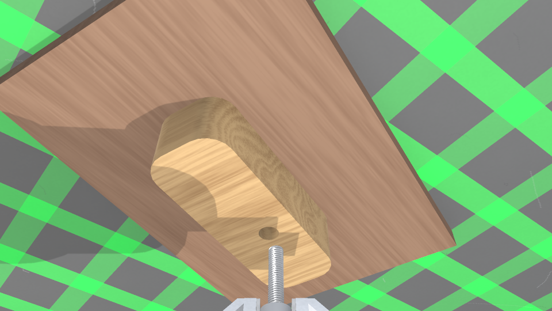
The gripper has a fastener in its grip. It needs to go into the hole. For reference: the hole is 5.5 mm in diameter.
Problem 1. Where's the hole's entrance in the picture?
(268, 233)
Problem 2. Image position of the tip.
(276, 249)
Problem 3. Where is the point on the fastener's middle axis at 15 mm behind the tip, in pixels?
(276, 300)
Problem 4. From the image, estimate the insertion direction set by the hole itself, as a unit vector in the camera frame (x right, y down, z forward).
[0.00, -0.66, 0.75]
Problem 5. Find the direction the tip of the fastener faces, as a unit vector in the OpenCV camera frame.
[0.00, -0.69, 0.73]
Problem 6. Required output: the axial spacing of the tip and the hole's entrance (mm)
4.2 mm
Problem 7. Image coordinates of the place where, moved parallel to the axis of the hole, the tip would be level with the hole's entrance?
(275, 237)
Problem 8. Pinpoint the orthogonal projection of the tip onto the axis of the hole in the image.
(268, 245)
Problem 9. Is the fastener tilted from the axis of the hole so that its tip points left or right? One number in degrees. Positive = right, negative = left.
0.0
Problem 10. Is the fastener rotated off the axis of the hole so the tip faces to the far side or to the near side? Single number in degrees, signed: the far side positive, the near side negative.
-1.7
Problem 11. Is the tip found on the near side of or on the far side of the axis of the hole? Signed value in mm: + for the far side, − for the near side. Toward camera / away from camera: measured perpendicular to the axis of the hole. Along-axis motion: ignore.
1.6
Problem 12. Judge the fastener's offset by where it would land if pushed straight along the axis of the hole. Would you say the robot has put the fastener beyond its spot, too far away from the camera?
Yes
